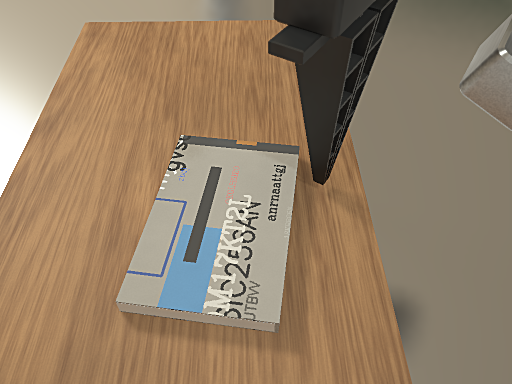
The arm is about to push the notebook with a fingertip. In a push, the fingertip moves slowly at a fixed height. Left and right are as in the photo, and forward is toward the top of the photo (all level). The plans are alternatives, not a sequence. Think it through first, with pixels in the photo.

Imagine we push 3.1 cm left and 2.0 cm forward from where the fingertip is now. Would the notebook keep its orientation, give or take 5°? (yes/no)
Center of mass: (221, 218)
Path: (321, 179) to (271, 157)
Looking along the push, its line passes 5.9 cm right of the center of mass.
Pushing on the right turns it counterclockwise.
Answer: no

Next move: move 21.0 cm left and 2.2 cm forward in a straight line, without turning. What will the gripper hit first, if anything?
Path of the gripper's tip: (321, 179) to (5, 156)
Height above the table: 0.7 cm to 0.7 cm
After 1.0 cm, a finger hits the notebook at (296, 175).
Answer: The notebook
